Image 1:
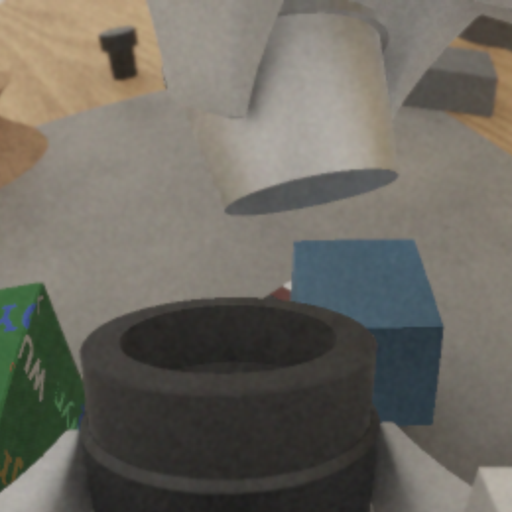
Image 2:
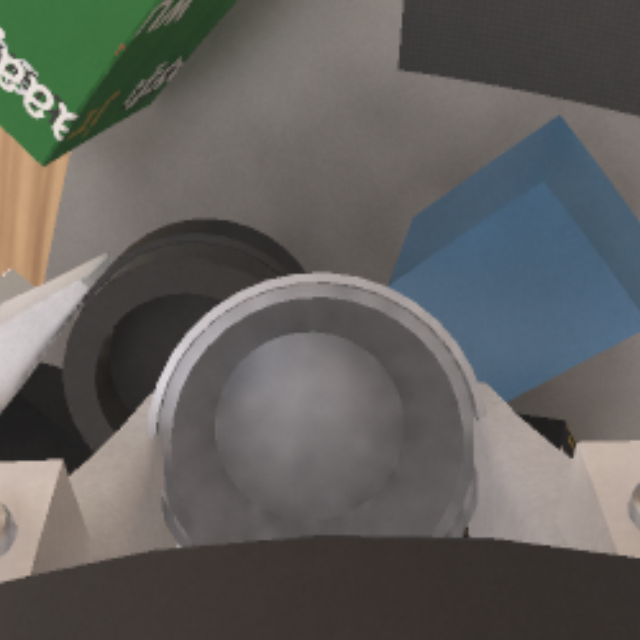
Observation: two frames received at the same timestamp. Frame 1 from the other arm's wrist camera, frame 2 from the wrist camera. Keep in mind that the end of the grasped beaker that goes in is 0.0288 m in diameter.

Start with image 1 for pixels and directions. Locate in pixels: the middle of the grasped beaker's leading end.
(311, 193)
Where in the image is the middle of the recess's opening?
(227, 333)
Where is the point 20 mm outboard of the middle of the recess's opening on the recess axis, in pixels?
(225, 197)
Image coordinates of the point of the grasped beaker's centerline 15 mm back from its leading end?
(290, 109)
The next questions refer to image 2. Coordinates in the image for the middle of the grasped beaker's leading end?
(309, 426)
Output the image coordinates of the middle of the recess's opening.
(187, 385)
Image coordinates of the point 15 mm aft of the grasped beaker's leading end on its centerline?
(314, 437)
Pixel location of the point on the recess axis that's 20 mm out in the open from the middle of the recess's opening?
(168, 438)
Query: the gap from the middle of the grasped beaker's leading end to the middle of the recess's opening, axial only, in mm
19.4 mm
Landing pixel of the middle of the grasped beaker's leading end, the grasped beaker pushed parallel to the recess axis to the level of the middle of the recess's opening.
(309, 376)
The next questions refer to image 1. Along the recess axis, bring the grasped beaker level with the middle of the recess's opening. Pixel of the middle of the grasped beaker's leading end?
(308, 305)
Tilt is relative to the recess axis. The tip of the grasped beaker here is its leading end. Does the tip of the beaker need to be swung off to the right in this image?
No.
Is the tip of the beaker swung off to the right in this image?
Yes.
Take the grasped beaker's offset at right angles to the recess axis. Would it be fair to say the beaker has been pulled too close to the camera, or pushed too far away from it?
pushed
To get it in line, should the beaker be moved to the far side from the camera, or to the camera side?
To the camera side, 15.9 mm.
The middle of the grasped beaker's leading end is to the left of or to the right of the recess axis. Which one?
Right
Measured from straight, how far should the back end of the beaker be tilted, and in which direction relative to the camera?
16°, toward the camera
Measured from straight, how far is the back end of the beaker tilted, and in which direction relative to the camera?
16°, away from the camera
